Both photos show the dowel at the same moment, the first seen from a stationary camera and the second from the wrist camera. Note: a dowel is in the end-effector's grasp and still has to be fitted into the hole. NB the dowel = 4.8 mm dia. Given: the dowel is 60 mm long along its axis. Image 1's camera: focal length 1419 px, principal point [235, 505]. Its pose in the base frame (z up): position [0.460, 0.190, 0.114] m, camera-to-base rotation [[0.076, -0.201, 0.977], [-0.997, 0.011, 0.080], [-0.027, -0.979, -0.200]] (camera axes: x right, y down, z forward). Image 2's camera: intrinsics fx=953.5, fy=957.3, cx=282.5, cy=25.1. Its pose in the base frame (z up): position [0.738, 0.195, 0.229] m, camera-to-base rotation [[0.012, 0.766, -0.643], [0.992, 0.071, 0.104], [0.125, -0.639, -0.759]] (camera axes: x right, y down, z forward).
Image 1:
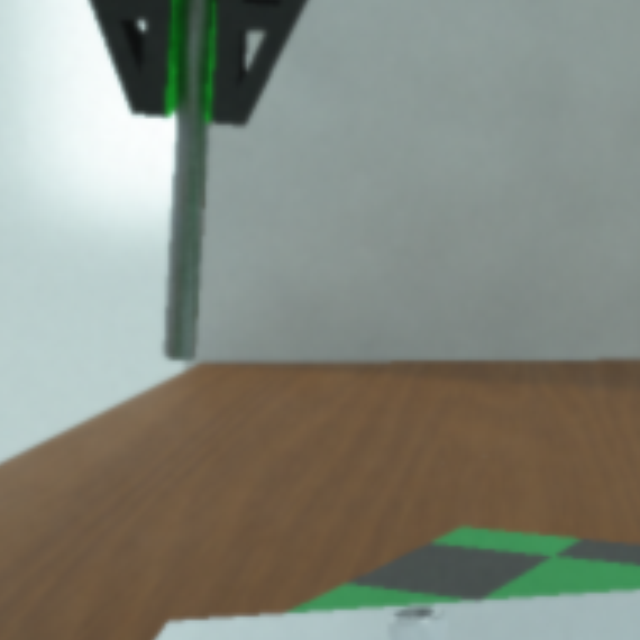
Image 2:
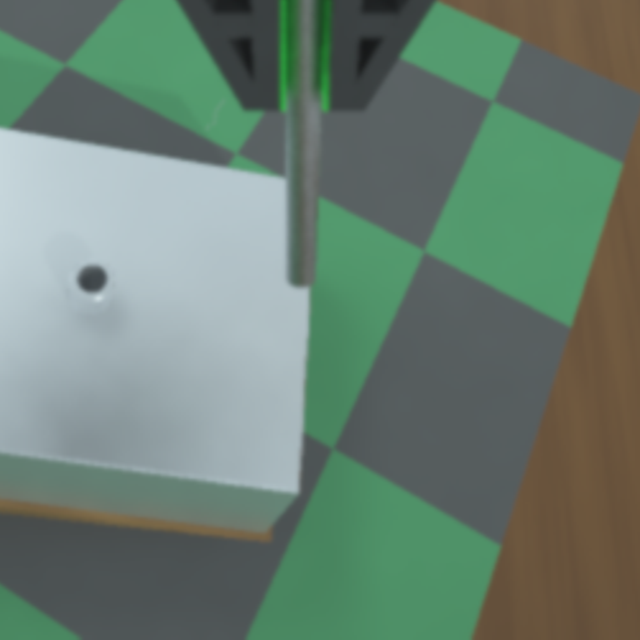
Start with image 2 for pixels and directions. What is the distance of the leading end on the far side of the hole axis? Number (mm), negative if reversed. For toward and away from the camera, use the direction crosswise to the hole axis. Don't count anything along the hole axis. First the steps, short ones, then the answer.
Image 2: leading end at [300, 276], hole at [92, 278]
Image 1: leading end at [179, 355], hole at [414, 613]
Let g be the gap along the axis, d the offset away from image 2's camera, and s the offset to the right in image 2
s ≈ 33.7 mm
In image 2 it looks 3.3 mm out along the axis: 0.41 g + 0.89 d - 0.19 s = 3.3
In image 1 it looks 41.5 mm out along the axis: 0.96 g - 0.26 d + 0.06 s = 41.5
Solving: g = 39.2 mm, d = -7.1 mm
Answer: -7.1

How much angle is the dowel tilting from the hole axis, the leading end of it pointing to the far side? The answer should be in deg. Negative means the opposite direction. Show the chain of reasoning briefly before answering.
Leading end at [300, 276]
50 mm back along its center line: [305, 4]
If it were straight, that would be at [398, 88]
The difference has a component of 69.1 px to the far side
At about 6.31 px/mm, that's 69.1 / 6.31 = 11.0 mm
Its tail end leans asin(11.0 / 50) = 13° that way, so its leading end points to the near side
Answer: -13

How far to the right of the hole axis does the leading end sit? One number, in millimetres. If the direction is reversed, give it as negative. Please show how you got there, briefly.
Leading end at [300, 276], hole at [92, 278]
Gap along the axis ≈ 39.2 mm
Pushed straight in, it lands at [253, 367]
Its miss has a component of 179.8 px right
Scale that way ≈ 5.34 px/mm
Offset = 179.8 / 5.34 = 33.7 mm
Answer: +33.7
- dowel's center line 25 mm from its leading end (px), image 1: [188, 191]
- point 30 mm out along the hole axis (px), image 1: [395, 406]
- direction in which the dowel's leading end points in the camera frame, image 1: [-0.07, 0.89, 0.46]
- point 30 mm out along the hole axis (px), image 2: [103, 201]
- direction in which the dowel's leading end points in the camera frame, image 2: [0.00, 0.82, 0.57]
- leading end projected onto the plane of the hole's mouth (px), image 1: [209, 605]

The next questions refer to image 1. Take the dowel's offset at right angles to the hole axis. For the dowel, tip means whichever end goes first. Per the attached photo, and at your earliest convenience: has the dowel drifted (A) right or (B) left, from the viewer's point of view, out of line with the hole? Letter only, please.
B

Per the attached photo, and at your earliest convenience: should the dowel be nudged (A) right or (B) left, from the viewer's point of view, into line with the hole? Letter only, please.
A
